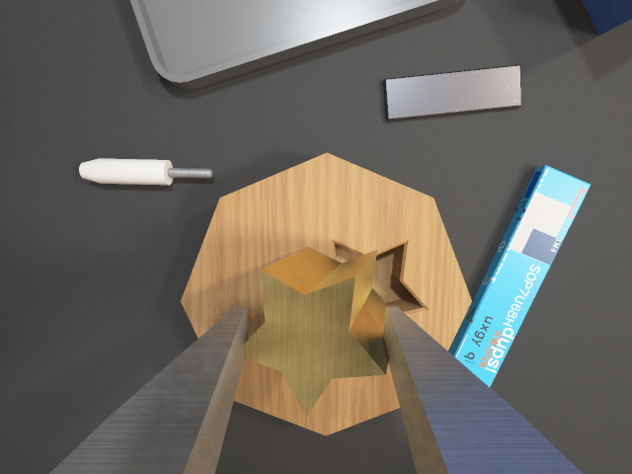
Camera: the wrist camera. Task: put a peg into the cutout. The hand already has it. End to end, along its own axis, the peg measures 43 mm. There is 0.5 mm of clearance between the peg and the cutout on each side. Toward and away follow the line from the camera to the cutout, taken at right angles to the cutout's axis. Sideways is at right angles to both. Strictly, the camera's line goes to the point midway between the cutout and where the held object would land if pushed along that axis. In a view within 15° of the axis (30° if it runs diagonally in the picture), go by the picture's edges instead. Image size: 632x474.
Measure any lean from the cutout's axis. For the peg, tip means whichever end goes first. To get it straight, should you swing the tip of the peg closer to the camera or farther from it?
closer
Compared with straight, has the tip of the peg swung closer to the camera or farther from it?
farther
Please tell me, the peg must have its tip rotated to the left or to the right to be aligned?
To the left.
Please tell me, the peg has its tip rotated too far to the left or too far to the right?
Too far to the right.
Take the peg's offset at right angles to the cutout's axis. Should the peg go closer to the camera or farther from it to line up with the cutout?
Farther
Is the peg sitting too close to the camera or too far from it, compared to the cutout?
Too close
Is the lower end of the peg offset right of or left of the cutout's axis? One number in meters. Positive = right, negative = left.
-0.010
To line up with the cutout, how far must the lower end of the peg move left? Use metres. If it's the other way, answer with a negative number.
-0.010
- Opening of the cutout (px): (369, 290)
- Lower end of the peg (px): (341, 295)
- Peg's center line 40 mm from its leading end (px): (309, 335)
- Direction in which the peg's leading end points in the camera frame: [0.28, -0.12, 0.95]
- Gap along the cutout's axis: 0.007 m
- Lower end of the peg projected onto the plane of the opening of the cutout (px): (340, 290)
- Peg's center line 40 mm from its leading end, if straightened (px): (351, 338)
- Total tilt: 16 degrees
